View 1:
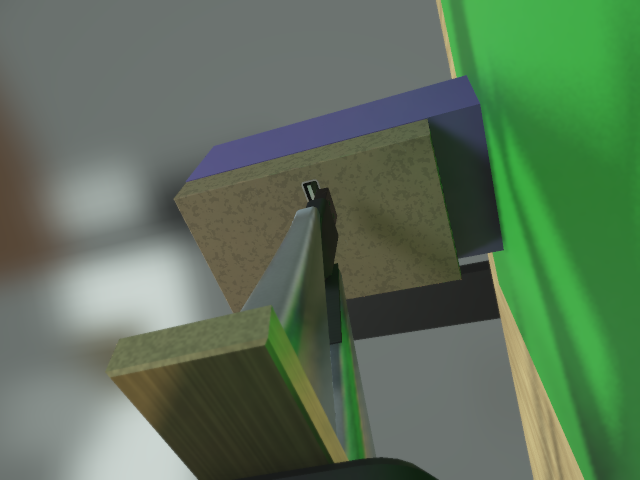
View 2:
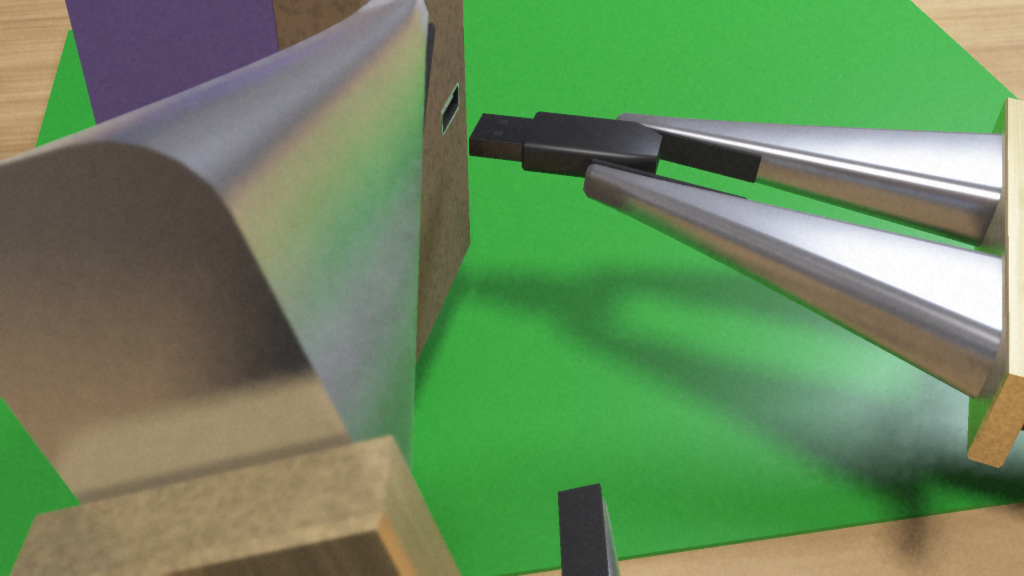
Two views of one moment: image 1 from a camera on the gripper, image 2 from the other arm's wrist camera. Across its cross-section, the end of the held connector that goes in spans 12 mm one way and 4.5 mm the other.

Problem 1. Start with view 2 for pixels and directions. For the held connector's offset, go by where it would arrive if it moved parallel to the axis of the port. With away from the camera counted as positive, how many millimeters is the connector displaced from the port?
2 mm
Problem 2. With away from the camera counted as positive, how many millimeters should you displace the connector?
-2 mm
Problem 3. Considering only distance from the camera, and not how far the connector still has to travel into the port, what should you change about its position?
Move it closer to the camera
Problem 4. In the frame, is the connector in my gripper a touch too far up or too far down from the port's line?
down
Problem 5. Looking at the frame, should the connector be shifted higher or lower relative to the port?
Higher
